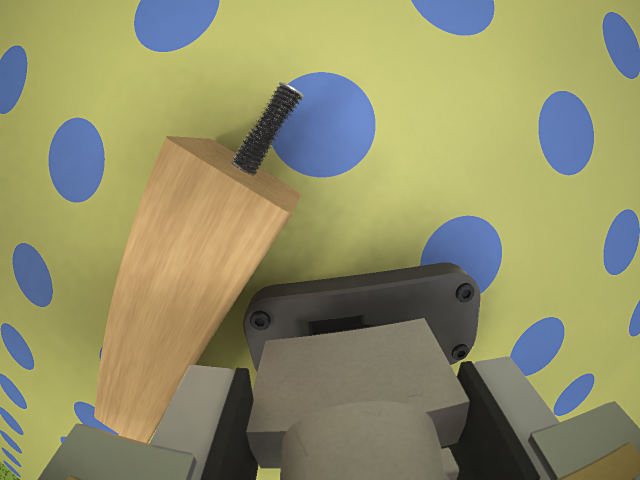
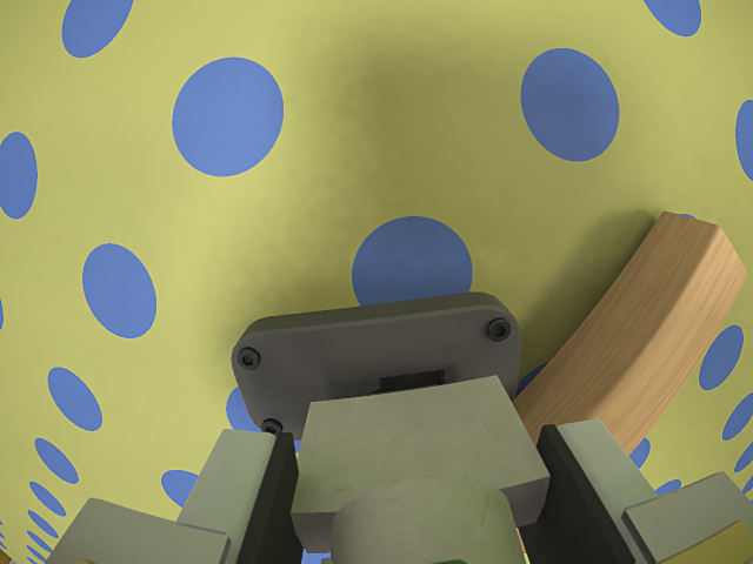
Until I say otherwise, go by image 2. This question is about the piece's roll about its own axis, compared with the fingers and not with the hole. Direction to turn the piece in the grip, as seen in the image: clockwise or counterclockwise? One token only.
clockwise
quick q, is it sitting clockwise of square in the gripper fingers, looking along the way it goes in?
no
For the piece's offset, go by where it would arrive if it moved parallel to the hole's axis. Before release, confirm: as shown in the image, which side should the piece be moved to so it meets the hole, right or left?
Right
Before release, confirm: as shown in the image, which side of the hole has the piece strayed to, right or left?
Left
